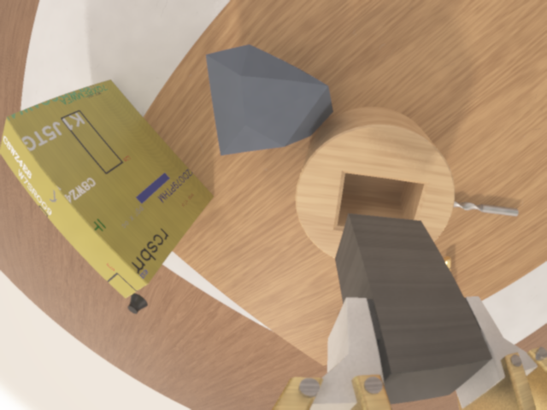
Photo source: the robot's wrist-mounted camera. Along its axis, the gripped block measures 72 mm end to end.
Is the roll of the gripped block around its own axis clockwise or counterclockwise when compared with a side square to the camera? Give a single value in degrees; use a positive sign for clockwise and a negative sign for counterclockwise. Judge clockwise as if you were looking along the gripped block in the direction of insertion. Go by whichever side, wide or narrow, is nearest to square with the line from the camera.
34.3
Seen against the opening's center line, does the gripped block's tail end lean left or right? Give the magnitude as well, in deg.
Right, 10.2°
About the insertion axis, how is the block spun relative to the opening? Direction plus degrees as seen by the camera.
CW 4.9°
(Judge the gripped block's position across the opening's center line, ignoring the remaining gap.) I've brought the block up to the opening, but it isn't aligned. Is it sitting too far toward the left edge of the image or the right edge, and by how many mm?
The left edge, 3.3 mm
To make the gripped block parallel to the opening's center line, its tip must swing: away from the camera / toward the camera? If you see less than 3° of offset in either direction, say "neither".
Away
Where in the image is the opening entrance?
[380, 207]
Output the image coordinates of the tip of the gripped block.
[377, 240]
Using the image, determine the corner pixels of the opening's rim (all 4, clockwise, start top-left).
[345, 174], [425, 185], [409, 237], [336, 227]
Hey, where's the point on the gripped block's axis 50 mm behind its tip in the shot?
[409, 330]
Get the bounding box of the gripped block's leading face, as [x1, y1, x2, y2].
[334, 213, 420, 262]
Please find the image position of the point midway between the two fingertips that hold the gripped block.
[407, 320]
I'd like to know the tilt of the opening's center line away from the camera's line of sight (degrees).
31.6°
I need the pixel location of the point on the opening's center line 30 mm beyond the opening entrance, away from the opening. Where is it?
[385, 241]
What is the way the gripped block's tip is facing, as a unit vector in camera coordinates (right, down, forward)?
[0.03, -0.54, 0.84]
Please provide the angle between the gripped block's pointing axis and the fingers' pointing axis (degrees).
0.0°
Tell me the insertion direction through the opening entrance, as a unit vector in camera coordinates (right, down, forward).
[0.22, -0.51, 0.83]
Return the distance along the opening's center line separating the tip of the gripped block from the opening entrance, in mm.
28.5 mm
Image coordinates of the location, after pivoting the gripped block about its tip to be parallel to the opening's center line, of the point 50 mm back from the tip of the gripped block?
[384, 329]
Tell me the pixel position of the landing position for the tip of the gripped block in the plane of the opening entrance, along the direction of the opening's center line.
[374, 207]
